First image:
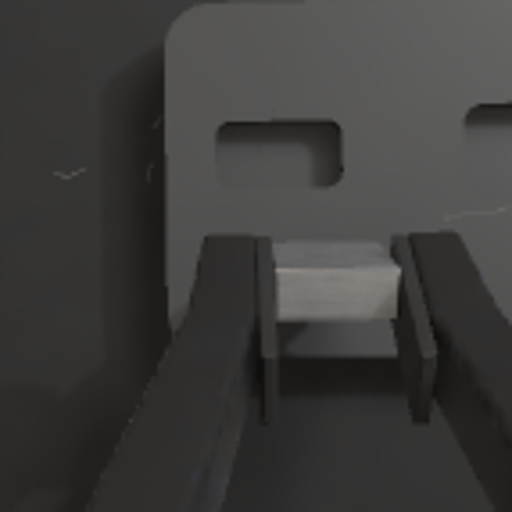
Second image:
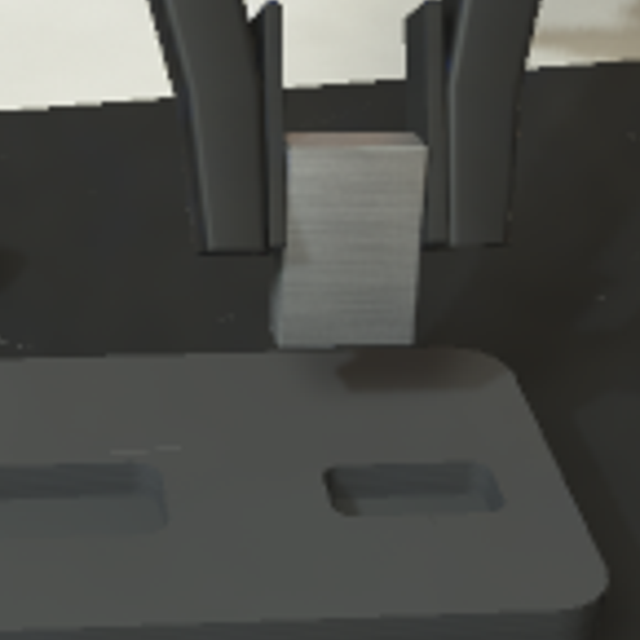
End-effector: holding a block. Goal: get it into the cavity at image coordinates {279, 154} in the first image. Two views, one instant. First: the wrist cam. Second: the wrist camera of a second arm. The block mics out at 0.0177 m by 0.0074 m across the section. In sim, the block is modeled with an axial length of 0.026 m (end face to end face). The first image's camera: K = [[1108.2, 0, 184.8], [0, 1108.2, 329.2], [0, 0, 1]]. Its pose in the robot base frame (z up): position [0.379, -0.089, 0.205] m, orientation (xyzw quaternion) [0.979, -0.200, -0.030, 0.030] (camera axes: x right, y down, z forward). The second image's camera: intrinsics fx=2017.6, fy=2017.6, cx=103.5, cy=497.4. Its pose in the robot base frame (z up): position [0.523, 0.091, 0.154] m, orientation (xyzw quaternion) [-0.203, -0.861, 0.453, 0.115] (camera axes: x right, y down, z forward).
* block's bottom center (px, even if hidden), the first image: (323,264)
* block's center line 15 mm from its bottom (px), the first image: (331,280)
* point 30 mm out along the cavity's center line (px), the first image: (287,136)
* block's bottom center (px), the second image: (341,338)
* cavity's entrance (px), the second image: (413,488)
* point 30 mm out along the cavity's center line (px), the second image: (438,275)
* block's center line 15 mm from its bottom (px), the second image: (348,227)
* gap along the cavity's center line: 11.1 mm
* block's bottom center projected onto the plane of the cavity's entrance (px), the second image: (334,411)
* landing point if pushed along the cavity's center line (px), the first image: (318,263)

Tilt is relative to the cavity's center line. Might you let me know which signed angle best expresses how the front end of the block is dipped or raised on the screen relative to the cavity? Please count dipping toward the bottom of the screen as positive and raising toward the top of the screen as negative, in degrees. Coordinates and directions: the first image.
-9°

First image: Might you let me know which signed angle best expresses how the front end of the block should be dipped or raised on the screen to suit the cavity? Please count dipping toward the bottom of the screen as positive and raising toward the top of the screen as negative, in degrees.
+9°

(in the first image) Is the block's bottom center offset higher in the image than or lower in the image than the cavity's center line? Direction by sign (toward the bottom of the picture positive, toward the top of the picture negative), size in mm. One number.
18.7

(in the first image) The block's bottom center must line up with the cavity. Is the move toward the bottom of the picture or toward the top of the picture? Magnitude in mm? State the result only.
18.7 mm up

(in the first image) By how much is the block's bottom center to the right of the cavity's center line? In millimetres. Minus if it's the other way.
6.9

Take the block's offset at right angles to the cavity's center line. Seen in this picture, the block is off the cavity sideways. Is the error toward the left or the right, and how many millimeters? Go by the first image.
Toward the right, 6.9 mm

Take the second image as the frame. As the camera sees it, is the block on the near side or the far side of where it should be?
the far side
